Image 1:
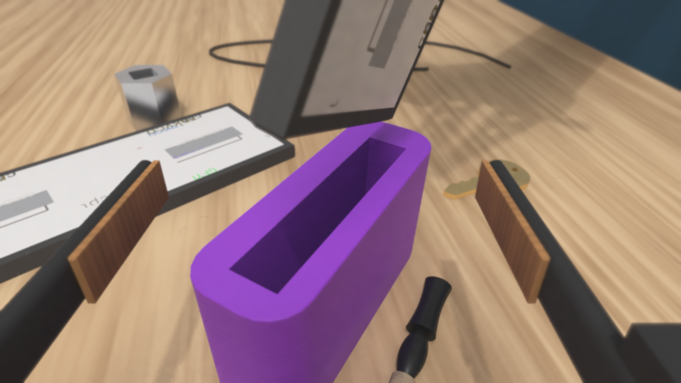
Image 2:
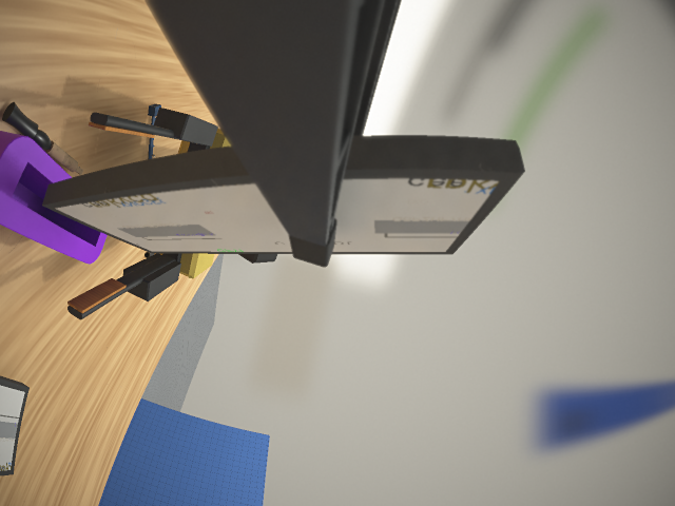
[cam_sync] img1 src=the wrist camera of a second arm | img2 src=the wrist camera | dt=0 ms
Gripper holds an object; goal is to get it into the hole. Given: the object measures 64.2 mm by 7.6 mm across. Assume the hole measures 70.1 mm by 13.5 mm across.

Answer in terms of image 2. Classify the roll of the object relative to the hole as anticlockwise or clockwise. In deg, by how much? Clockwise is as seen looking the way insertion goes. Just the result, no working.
anticlockwise, 2°

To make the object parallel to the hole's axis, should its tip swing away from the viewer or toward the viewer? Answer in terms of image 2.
toward

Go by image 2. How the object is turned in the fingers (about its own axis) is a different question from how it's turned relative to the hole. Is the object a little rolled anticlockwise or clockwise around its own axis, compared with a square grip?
anticlockwise
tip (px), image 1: (338, 123)
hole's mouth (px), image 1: (334, 197)
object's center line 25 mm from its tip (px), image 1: (379, 19)
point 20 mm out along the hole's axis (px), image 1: (336, 133)
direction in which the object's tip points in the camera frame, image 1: [-0.37, 0.86, 0.36]
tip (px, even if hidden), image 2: (104, 224)
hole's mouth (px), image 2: (66, 212)
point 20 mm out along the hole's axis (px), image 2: (98, 224)
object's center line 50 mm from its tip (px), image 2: (198, 218)
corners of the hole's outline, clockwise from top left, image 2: (27, 161), (104, 222), (95, 246), (11, 197)
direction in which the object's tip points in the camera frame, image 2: [-0.99, 0.00, 0.12]
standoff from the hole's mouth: 23.1 mm
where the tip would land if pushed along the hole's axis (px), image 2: (66, 211)
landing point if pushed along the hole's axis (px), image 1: (336, 197)
